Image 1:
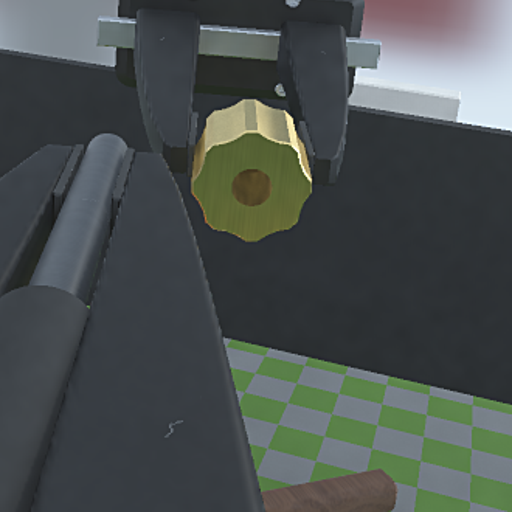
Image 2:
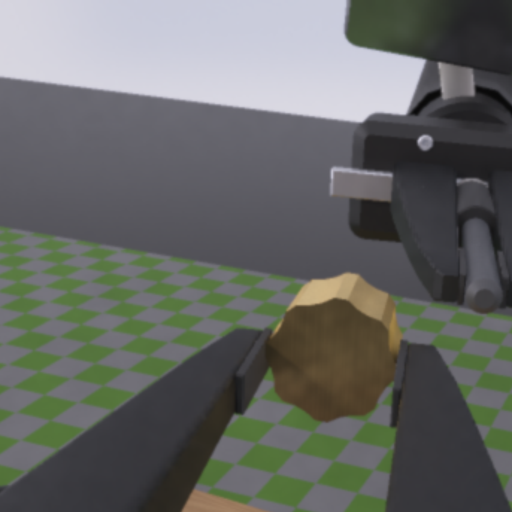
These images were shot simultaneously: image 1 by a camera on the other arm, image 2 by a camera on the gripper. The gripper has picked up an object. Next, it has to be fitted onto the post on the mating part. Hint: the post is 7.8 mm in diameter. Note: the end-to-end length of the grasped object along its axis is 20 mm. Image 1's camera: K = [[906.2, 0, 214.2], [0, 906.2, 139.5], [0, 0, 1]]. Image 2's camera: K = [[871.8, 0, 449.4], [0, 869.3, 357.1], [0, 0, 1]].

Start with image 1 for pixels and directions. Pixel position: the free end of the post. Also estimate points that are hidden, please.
x=109, y=150
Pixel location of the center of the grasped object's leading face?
x=251, y=187
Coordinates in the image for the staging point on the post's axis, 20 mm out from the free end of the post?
x=120, y=119
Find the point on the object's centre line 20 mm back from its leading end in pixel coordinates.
x=249, y=151
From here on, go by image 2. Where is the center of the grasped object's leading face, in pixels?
x=343, y=330
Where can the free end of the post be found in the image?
x=484, y=298
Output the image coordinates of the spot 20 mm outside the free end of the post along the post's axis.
x=488, y=329
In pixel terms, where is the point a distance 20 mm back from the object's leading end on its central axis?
x=331, y=360
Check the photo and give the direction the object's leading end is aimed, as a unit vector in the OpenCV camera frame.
[0.00, -0.31, 0.95]
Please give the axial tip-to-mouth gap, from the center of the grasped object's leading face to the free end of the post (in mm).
5.9 mm
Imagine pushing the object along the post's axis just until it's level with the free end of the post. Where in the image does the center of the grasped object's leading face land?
x=347, y=321
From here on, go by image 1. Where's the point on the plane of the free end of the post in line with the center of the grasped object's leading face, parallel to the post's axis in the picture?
x=252, y=198
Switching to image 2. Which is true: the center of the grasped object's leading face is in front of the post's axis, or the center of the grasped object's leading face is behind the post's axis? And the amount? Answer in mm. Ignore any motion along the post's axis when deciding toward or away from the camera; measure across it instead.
Behind, 8.6 mm
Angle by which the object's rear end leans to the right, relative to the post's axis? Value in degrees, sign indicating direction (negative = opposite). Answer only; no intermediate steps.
0
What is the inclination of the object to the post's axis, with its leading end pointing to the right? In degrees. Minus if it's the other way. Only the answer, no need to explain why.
0
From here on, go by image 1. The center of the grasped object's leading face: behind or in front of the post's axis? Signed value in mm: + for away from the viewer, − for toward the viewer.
+6.6
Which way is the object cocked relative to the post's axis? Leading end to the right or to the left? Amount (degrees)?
0°
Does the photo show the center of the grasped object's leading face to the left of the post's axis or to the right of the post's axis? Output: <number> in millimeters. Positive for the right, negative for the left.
+28.5
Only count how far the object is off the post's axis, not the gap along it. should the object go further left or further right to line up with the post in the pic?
further left
